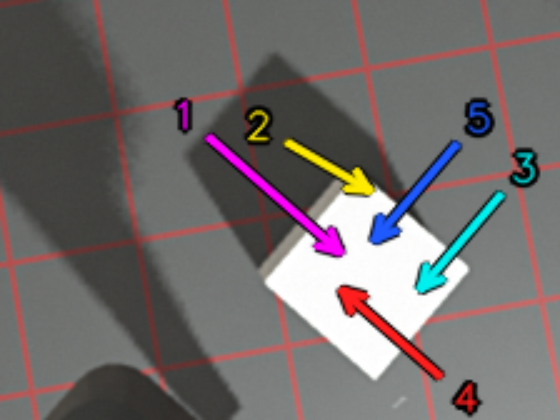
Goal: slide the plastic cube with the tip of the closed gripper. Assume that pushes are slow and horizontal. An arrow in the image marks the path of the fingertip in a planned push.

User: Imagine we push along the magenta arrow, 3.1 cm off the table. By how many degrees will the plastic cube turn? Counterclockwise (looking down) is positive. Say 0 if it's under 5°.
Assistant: 0
